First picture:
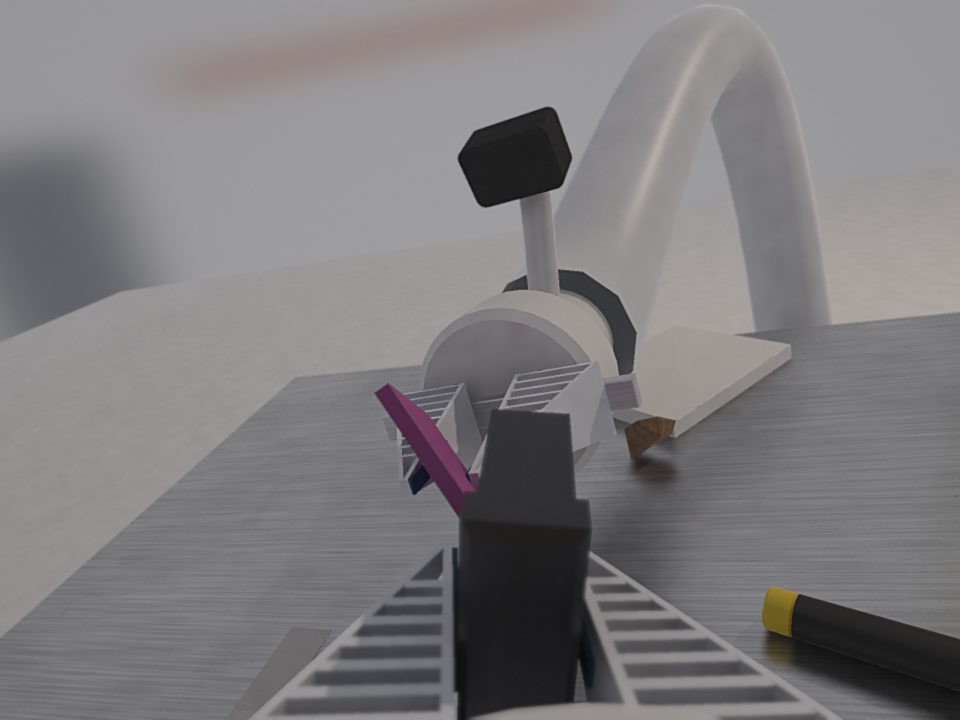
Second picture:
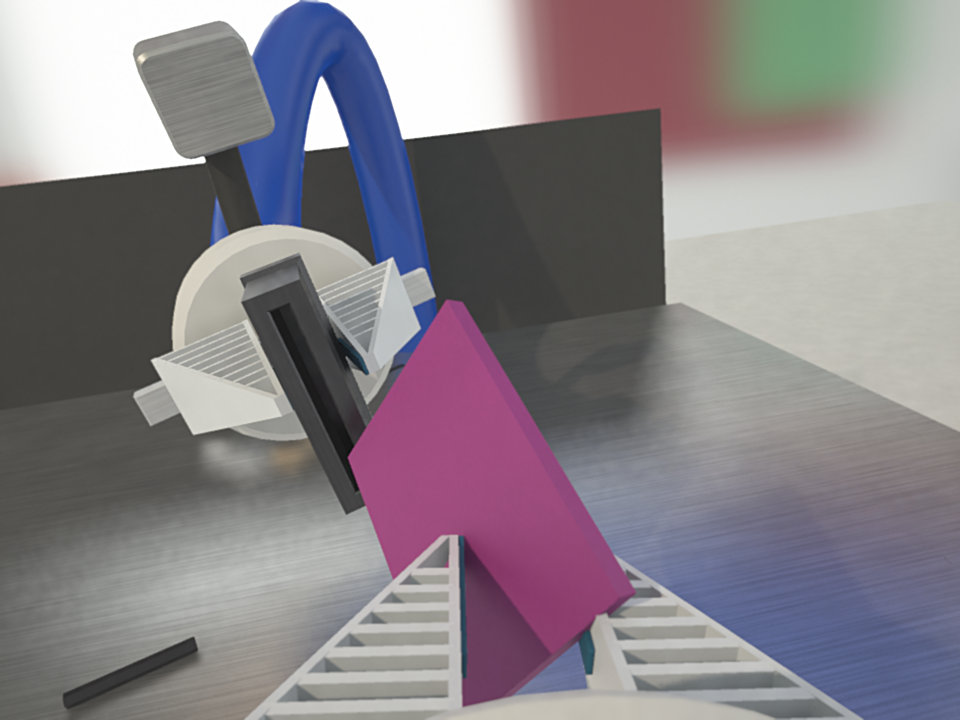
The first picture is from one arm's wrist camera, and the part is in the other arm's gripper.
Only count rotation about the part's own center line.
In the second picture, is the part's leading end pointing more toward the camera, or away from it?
away
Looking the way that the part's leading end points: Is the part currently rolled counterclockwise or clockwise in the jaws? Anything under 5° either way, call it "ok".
clockwise
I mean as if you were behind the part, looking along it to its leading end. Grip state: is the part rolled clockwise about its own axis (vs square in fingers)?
yes
